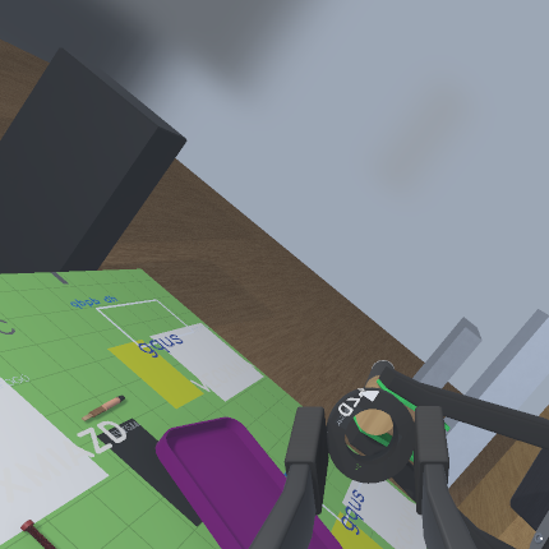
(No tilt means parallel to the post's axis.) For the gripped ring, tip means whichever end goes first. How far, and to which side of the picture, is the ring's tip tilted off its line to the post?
9° to the left

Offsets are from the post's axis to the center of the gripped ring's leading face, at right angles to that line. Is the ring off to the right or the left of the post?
It's off to the left.
